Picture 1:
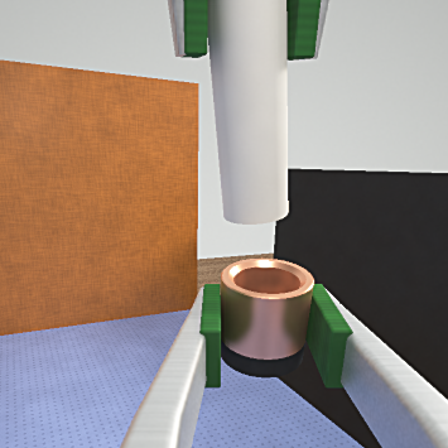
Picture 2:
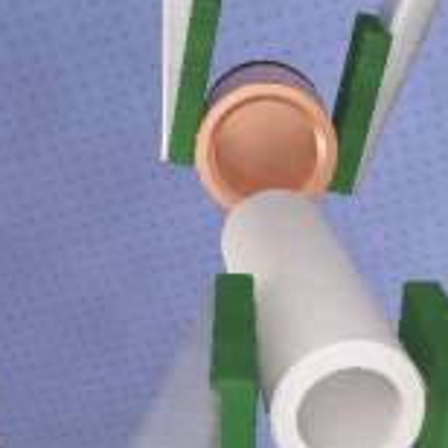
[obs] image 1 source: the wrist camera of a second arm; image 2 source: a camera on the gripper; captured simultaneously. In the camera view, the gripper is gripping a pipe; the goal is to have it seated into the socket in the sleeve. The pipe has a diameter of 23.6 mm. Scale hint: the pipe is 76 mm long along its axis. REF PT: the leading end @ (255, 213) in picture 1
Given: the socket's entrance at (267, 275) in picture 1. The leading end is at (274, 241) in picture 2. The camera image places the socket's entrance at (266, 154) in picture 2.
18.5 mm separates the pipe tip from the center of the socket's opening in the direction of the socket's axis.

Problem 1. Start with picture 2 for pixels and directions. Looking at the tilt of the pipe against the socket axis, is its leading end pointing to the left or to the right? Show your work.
Leading end at (274, 241)
50 mm back along its center line: (316, 338)
If it were straight, that would be at (285, 336)
The difference has a component of 31.4 px to the right
At about 5.86 px/mm, that's 31.4 / 5.86 = 5.4 mm
Its tail end leans asin(5.4 / 50) = 6° that way, so its leading end points to the left
So: Left

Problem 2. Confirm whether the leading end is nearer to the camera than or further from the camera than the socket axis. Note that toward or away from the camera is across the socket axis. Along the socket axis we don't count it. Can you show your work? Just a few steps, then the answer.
Picture 2: leading end at (274, 241), socket at (266, 154)
Picture 1: leading end at (255, 213), socket at (267, 275)
Let g be the gap along the axis, d the offset away from picture 2's camera, and s the offset to the right in picture 2
s ≈ -0.3 mm
In picture 2 it looks 18.7 mm out along the axis: 0.24 g + 0.97 d = 18.7
In picture 1 it looks 22.4 mm out along the axis: 0.91 g + 0.38 d - 0.18 s = 22.4
Solving: g = 18.4 mm, d = 14.7 mm
So: Further

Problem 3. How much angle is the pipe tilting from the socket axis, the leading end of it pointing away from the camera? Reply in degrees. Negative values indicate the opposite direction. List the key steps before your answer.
If it were straight, the pipe would be seen about 19° from end-on
It's seen about 21° from end-on
Its tail end leans 21 - 19 = 2° further from the camera, so its leading end points nearer to the camera
So: -2

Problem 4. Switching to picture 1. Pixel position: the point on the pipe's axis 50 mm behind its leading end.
(248, 54)

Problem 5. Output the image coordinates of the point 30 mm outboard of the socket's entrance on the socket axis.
(274, 191)

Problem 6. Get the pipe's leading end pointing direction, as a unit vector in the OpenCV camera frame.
[0.09, 0.86, 0.49]

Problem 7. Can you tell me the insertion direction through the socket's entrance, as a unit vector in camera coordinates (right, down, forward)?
[-0.02, 0.87, 0.49]

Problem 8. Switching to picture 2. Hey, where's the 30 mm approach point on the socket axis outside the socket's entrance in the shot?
(270, 190)

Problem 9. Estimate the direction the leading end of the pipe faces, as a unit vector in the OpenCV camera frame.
[-0.11, -0.41, 0.90]

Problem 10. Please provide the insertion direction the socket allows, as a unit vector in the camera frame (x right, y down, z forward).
[-0.01, -0.40, 0.91]

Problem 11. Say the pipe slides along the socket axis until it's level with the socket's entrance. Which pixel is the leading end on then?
(272, 215)

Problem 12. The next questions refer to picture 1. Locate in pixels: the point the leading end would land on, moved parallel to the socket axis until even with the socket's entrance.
(252, 260)
